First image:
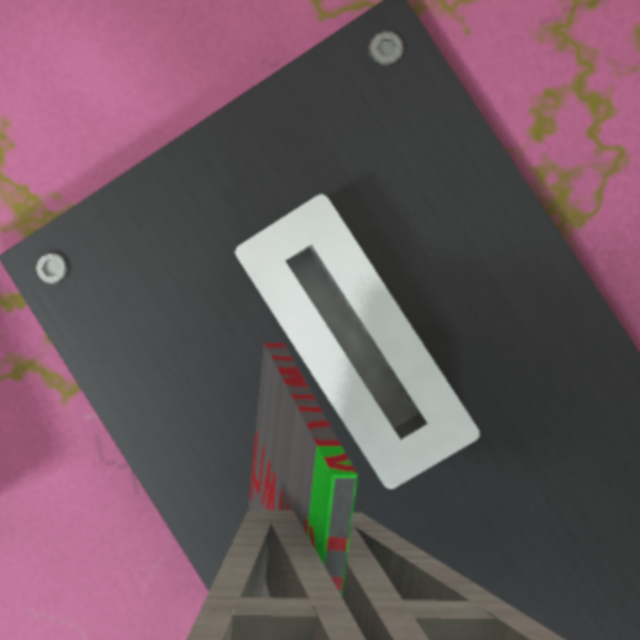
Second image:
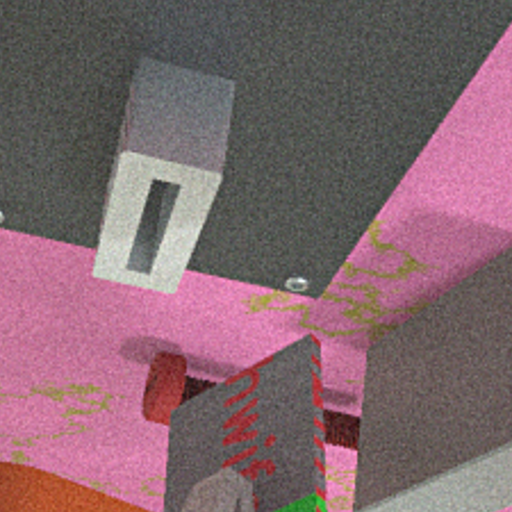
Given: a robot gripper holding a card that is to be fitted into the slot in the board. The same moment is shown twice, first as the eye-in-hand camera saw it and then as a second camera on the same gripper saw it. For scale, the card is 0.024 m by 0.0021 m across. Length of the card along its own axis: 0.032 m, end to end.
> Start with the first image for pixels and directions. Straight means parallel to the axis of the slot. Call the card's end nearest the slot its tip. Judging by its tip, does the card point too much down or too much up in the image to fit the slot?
up
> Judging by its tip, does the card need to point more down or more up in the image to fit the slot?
down
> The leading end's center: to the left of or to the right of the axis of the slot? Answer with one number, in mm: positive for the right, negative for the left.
-10.6
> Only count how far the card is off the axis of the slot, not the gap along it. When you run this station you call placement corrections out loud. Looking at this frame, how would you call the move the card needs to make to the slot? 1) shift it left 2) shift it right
2
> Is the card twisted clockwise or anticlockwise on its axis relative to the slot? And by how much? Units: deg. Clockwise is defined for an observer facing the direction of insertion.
Clockwise, 36 deg
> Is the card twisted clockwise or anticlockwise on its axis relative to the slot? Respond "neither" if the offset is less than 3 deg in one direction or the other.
Clockwise
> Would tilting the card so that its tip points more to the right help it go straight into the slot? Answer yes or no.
yes
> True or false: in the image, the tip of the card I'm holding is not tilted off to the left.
False
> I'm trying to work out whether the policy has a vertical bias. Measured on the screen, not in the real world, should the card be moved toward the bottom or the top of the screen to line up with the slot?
Top
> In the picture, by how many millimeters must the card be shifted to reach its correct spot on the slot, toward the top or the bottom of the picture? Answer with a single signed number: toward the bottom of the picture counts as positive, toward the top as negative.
-10.7 mm
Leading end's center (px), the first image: [263, 447]
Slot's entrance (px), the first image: [355, 341]
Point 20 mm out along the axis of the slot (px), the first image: [365, 348]
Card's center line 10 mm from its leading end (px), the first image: [281, 488]
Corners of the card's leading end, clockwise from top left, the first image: [263, 342], [283, 342], [263, 546], [244, 546]
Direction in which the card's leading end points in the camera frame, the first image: [-0.01, -0.35, 0.94]
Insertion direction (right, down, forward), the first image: [0.19, -0.05, 0.98]
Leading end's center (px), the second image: [242, 376]
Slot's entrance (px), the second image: [151, 230]
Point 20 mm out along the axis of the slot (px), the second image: [130, 362]
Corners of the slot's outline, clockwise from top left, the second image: [152, 178], [181, 185], [150, 274], [125, 269]
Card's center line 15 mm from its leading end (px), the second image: [241, 463]
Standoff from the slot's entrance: 20.1 mm
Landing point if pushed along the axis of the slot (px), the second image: [259, 242]
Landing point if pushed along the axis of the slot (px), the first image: [266, 428]
